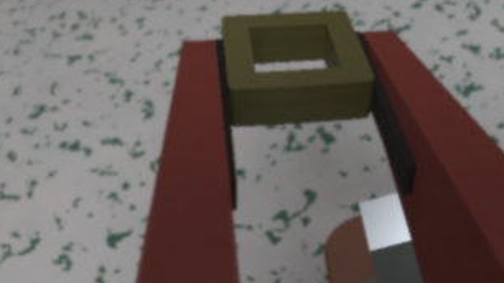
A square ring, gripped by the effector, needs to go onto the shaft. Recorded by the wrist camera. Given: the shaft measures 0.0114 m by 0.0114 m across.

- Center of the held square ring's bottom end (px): [291, 84]
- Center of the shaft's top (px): [396, 217]
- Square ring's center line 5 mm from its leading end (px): [292, 56]
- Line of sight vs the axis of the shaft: 39°
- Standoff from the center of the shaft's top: 0.034 m
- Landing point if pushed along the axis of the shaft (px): [331, 224]
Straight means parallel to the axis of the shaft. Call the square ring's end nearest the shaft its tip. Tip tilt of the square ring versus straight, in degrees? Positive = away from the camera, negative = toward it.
-2°
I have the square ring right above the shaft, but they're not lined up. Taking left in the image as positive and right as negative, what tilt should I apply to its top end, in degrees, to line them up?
15°
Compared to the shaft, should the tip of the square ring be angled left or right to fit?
Right.
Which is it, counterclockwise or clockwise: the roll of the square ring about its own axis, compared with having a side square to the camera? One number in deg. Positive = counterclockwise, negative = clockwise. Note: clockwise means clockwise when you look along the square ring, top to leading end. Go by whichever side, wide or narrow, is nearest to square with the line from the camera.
9
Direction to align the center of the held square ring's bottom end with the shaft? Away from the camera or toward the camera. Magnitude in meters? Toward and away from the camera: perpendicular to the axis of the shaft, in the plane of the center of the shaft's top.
Toward, 0.002 m
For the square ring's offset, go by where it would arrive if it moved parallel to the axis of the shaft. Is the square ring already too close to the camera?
No
